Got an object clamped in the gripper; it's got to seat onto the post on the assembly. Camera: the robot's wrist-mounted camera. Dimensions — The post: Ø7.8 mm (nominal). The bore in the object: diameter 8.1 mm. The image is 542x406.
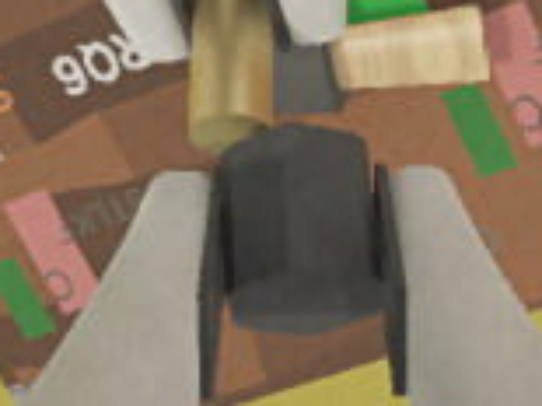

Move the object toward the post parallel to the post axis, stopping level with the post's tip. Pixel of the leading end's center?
(295, 133)
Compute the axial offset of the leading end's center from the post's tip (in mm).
2.7 mm
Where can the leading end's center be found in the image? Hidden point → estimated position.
(295, 160)
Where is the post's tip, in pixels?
(230, 134)
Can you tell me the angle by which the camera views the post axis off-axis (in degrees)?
62 degrees
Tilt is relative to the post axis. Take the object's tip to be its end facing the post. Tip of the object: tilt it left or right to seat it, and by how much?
Right by 3°
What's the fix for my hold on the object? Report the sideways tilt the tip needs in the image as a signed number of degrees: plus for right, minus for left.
3°
